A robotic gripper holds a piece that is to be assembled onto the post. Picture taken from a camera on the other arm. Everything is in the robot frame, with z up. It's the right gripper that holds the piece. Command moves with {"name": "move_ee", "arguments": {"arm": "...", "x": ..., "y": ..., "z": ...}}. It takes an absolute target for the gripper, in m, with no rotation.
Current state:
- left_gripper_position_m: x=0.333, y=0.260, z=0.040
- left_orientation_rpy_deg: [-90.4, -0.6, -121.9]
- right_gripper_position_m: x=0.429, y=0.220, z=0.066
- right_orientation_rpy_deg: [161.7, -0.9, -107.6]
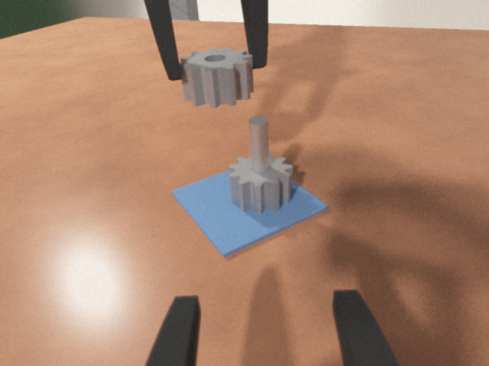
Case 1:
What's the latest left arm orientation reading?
[-90.4, -0.6, -121.9]
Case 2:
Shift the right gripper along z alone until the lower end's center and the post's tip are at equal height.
{"name": "move_ee", "arguments": {"arm": "right", "x": 0.429, "y": 0.220, "z": 0.055}}
